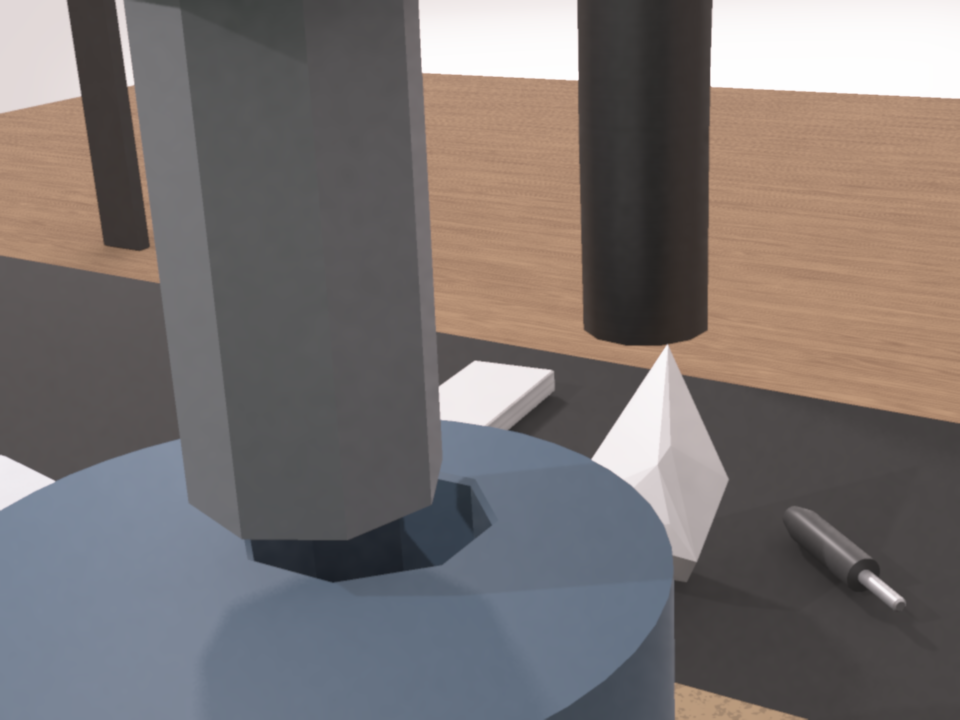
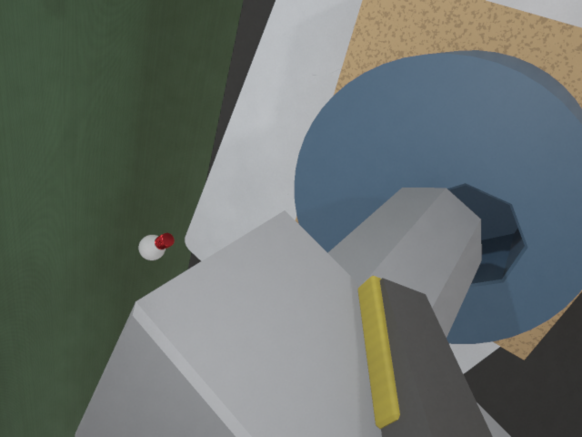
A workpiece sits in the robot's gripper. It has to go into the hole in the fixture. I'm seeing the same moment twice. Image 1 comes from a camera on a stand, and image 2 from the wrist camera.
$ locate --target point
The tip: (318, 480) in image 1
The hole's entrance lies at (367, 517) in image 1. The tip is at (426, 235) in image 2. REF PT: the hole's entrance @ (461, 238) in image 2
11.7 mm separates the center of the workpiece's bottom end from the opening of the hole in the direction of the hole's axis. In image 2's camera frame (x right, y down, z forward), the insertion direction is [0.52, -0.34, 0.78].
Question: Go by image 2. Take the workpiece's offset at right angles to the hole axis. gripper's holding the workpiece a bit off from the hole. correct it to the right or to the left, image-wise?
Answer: to the right
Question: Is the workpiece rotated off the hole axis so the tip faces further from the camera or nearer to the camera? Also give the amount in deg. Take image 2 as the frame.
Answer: 2° nearer
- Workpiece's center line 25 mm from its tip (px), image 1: (305, 333)
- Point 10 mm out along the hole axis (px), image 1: (362, 463)
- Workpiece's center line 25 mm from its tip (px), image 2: (403, 265)
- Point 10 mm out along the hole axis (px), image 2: (456, 248)
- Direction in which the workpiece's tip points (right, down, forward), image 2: [0.55, -0.36, 0.76]
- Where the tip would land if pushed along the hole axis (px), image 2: (434, 225)
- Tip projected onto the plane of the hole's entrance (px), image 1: (325, 546)
